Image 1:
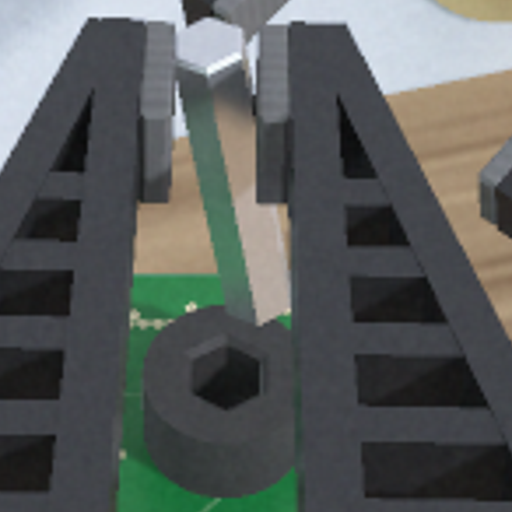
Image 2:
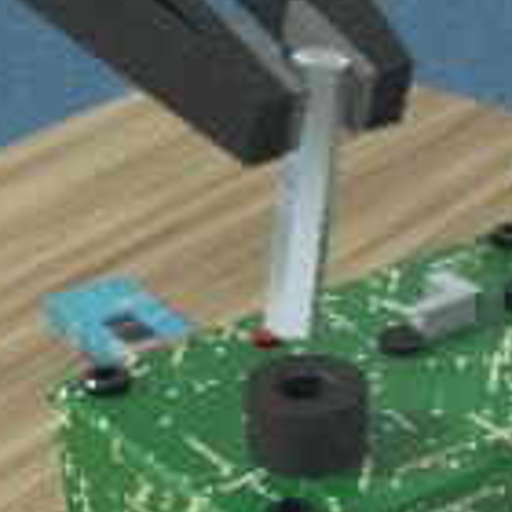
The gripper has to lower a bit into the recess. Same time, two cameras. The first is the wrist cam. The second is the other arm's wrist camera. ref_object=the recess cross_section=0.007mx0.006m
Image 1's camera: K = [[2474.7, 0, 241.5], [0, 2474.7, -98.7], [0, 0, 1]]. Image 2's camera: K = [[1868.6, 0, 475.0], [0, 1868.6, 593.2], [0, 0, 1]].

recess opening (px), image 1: (226,372)
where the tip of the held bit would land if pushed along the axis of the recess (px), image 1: (256,358)
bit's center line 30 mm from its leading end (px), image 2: (320,70)
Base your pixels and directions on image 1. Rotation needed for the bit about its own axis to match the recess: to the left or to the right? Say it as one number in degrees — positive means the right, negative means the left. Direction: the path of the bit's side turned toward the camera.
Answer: 0
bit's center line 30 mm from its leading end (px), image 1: (209,56)
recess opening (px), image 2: (304,384)
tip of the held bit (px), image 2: (290,331)
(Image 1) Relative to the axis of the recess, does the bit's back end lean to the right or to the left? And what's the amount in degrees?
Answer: left, 9°
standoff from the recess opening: 8 mm
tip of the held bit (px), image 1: (259,299)
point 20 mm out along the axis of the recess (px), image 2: (298,226)
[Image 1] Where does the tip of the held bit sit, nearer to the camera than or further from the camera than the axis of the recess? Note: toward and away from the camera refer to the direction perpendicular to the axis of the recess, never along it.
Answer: further
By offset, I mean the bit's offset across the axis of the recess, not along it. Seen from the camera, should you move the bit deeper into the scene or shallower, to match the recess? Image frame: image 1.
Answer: Shallower
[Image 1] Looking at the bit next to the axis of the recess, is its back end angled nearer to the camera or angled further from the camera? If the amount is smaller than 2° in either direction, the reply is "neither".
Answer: neither
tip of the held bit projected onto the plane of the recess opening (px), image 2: (293,396)
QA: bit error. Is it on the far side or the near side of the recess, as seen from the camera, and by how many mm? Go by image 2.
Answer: Near side, 3 mm
